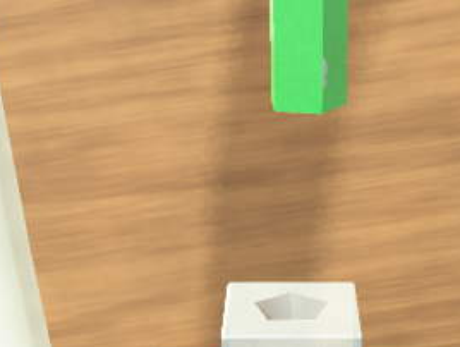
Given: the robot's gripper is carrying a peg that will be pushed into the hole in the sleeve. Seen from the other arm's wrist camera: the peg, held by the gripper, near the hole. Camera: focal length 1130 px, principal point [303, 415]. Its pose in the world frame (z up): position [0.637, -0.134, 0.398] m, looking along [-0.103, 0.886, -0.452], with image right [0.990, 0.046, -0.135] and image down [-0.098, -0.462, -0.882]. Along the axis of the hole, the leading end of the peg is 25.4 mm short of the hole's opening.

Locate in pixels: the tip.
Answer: [305, 104]

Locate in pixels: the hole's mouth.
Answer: [291, 307]

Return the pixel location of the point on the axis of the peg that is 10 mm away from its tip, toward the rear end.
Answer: [305, 14]

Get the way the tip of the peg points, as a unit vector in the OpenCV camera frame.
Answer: [0.00, 0.87, 0.48]

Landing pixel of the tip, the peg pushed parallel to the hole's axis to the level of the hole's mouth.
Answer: [305, 307]

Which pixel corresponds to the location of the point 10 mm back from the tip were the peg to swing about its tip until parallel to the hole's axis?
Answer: [305, 14]

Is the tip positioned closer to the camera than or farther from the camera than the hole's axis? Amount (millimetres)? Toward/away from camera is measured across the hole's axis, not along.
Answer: 0.0 mm

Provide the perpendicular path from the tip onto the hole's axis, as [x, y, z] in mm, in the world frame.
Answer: [-1.8, 0.0, 0.2]

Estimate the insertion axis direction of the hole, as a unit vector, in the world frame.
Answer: [-0.14, 0.02, -0.99]

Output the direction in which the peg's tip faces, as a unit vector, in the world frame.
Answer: [-0.13, 0.03, -0.99]

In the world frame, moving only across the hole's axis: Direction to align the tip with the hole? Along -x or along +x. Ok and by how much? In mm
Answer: 1.8 mm -x

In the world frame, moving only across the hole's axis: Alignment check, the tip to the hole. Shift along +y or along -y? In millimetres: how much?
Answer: 0.0 mm

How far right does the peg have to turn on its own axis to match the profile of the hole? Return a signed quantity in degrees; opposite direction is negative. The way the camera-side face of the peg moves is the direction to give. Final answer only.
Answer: 14

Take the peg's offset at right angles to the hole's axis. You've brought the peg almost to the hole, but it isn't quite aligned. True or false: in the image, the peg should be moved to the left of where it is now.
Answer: True
